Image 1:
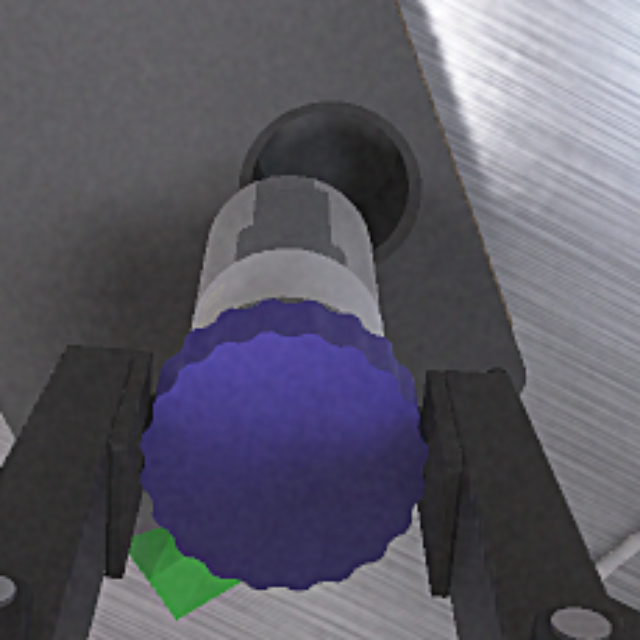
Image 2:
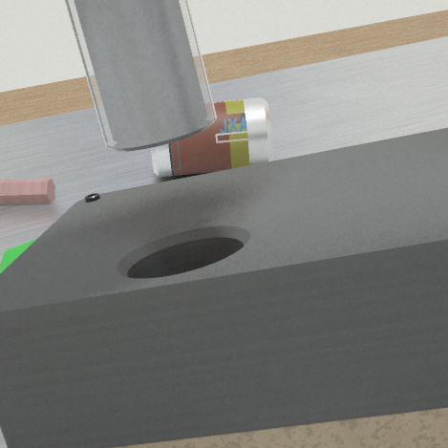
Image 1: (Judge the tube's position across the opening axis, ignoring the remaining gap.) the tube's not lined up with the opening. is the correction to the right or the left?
to the right
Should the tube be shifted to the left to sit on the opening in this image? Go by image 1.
No
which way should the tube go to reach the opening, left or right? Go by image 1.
right
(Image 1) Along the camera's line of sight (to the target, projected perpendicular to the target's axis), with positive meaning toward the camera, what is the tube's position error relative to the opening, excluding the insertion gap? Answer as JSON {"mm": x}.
{"mm": -2}
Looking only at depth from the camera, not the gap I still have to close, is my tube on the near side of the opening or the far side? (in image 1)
It's on the far side.
